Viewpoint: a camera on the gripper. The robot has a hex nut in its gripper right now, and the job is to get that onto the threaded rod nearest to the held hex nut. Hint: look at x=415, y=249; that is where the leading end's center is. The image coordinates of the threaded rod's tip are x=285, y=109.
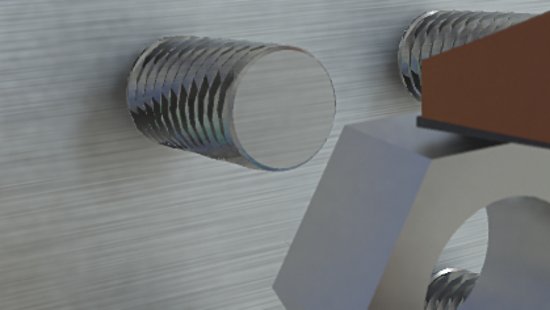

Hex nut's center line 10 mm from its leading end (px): x=505, y=295
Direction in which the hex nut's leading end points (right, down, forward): [-0.57, -0.10, 0.81]
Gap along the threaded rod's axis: 31.7 mm
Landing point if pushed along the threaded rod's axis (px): x=196, y=186
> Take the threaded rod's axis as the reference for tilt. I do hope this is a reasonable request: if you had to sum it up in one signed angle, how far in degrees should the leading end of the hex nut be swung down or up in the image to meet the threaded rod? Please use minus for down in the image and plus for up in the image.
-6.4°
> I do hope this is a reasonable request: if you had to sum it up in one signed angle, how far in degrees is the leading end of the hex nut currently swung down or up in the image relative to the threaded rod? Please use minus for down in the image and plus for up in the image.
+6.4°
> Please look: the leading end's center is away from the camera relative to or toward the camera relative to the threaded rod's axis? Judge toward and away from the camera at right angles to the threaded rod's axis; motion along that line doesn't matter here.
Toward
